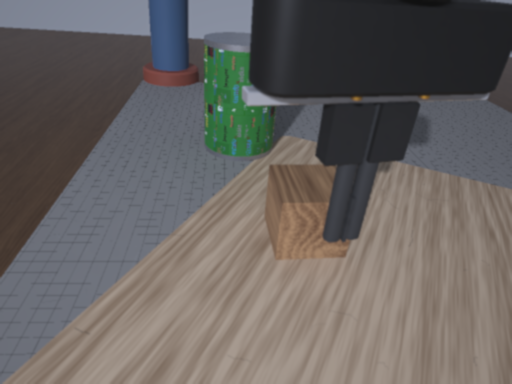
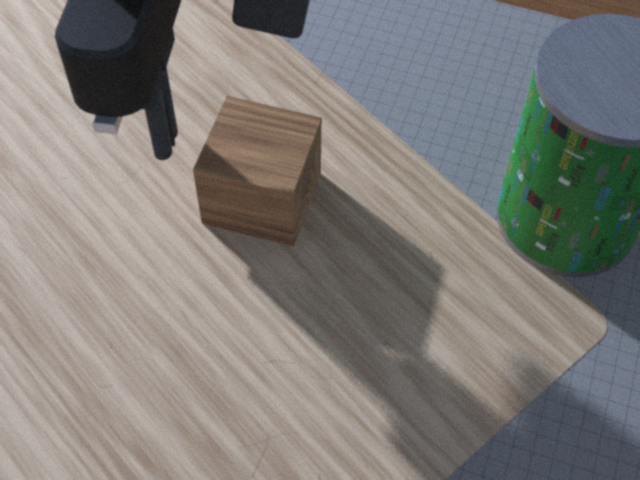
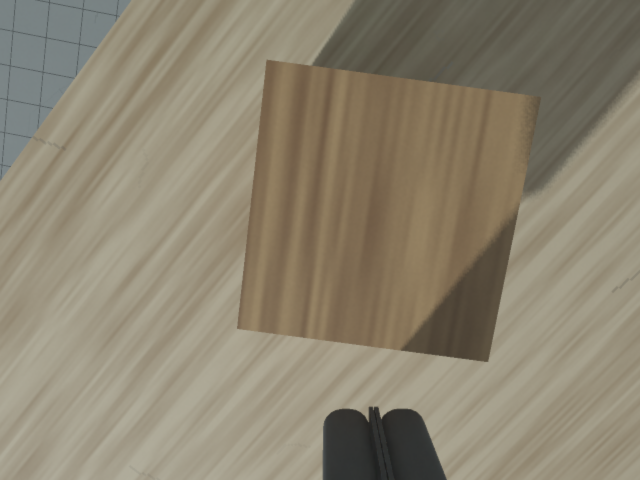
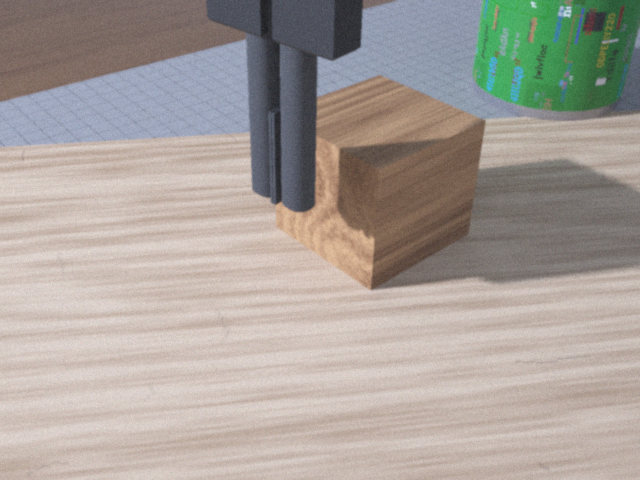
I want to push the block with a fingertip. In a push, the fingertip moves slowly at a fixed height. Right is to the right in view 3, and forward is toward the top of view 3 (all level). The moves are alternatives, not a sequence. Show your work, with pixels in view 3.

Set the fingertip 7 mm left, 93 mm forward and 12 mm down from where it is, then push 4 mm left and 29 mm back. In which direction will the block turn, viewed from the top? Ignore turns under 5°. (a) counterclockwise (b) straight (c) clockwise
Center of mass: (370, 208)
Path: (345, 3) to (327, 138)
Looking along the push, its line passes 12 mm right of the center of mass.
Pushing on the right turns it counterclockwise.
Answer: a

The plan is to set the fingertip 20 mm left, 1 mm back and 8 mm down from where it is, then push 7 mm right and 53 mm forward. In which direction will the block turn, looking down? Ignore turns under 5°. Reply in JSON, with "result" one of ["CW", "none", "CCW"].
Center of mass: (370, 208)
Path: (289, 412) to (317, 194)
Looking along the push, its line passes 13 mm left of the center of mass.
Pushing on the left turns it clockwise.
Answer: {"result": "CW"}
